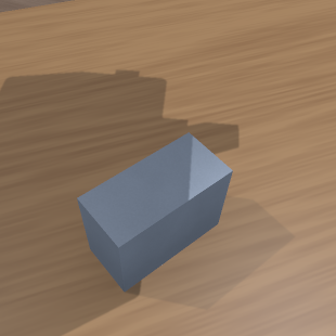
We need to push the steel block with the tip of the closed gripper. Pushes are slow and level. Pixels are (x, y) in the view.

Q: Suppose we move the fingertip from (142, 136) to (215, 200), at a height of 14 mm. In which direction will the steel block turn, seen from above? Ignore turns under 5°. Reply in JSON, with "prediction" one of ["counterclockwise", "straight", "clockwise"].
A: {"prediction": "clockwise"}
